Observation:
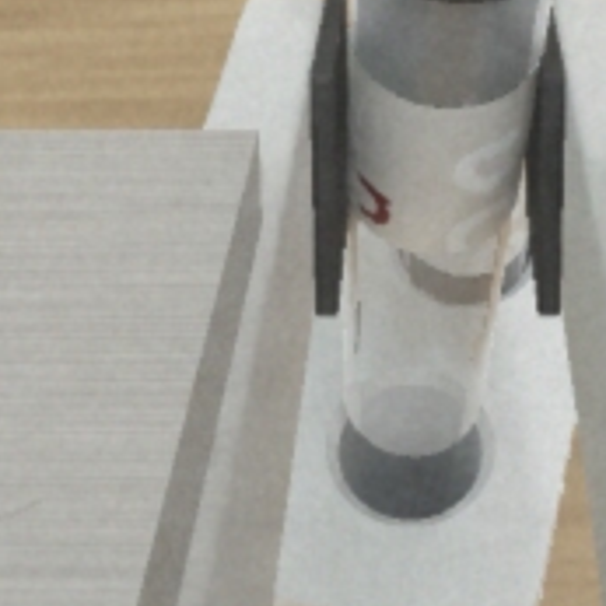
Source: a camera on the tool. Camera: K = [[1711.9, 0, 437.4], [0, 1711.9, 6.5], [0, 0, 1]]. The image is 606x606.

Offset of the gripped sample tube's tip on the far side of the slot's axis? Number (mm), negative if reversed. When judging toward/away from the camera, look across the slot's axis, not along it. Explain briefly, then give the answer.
Lower end at x=412, y=393, slot at x=410, y=445
Gap along the axis ≈ 7.5 mm
Pushed straight in, it lands at x=411, y=425
Its miss has a component of 20.3 px farther from the camera
Scale that way ≈ 8.54 px/mm
Offset = 20.3 / 8.54 = 2.4 mm
Final answer: 2.4

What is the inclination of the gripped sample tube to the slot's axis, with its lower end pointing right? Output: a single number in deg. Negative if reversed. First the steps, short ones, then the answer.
Lower end at x=412, y=393
50 mm back along its center line: x=436, y=142
If it were straight, that would be at x=418, y=120
The difference has a component of 18.1 px right
At about 12.0 px/mm, that's 18.1 / 12.0 = 1.5 mm
Its tail end leans asin(1.5 / 50) = 2° that way, so its lower end points left
Final answer: -2

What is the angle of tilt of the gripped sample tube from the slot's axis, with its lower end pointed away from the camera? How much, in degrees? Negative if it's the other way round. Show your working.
Lower end at x=412, y=393
50 mm back along its center line: x=436, y=142
If it were straight, that would be at x=418, y=120
The difference has a component of 20.8 px closer to the camera
At about 9.84 px/mm, that's 20.8 / 9.84 = 2.1 mm
Its tail end leans asin(2.1 / 50) = 2° that way, so its lower end points farther from the camera
Final answer: 2

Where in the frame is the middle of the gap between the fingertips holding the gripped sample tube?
x=437, y=100

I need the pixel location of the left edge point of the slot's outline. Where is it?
x=338, y=443

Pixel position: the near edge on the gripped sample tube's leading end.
x=410, y=453

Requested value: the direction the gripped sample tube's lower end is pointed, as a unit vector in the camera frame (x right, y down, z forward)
[-0.05, 0.60, 0.80]
